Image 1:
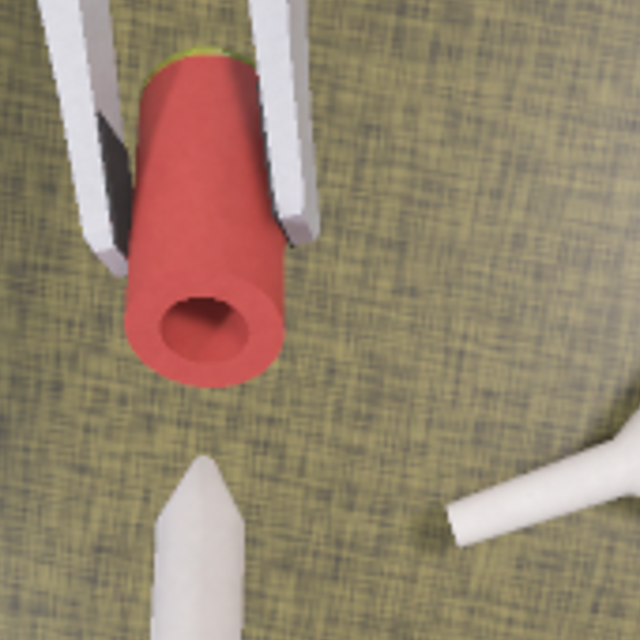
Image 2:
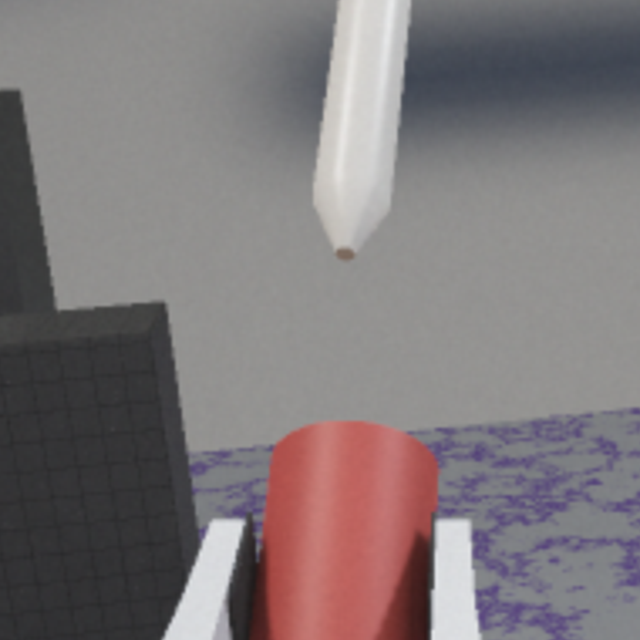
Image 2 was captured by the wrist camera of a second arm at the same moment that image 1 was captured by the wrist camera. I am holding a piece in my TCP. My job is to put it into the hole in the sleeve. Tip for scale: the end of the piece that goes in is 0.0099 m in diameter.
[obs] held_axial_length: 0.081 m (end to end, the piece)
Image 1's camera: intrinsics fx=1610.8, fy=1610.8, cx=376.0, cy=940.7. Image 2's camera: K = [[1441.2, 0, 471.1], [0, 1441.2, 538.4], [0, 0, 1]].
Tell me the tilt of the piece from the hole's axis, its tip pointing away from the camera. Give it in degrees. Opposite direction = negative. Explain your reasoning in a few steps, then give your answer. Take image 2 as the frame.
Tip at (345, 254)
30 mm back along its center line: (365, 84)
If it were straight, that would be at (362, 80)
The difference has a component of 3.2 px away from the camera
At about 5.66 px/mm, that's 3.2 / 5.66 = 0.6 mm
Its back end leans asin(0.6 / 30) = 1° that way, so its tip points towards the camera
Answer: -1

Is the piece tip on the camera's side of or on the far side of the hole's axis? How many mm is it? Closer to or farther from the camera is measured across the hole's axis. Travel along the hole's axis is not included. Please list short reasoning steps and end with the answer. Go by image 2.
Image 2: tip at (345, 254), hole at (355, 467)
Image 1: tip at (204, 463), hole at (204, 331)
Let g be the gap along the axis, d the offset away from image 2's camera, and s the offset to the right in image 2
s ≈ -3.6 mm
In image 2 it looks 26.2 mm out along the axis: 0.85 g - 0.53 d - 0.01 s = 26.2
In image 1 it looks 14.2 mm out along the axis: 0.72 g + 0.63 d + 0.29 s = 14.2
Solving: g = 26.8 mm, d = -6.4 mm
Answer: Camera's side, 6.4 mm

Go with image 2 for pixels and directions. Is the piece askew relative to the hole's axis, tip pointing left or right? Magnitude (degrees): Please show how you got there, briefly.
Tip at (345, 254)
30 mm back along its center line: (365, 84)
If it were straight, that would be at (362, 80)
The difference has a component of 3.5 px right
At about 7.5 px/mm, that's 3.5 / 7.5 = 0.5 mm
Its back end leans asin(0.5 / 30) = 1° that way, so its tip points left
Answer: Left, 1 deg
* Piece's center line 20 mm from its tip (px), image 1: (197, 610)
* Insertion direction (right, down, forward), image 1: [-0.01, -0.92, 0.40]
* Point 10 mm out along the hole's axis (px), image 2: (361, 398)
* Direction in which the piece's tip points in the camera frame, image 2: [-0.05, 0.86, -0.51]
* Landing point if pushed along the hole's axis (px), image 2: (327, 435)
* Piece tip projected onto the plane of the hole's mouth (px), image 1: (211, 287)

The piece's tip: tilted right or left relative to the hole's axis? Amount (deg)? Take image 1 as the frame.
0 deg
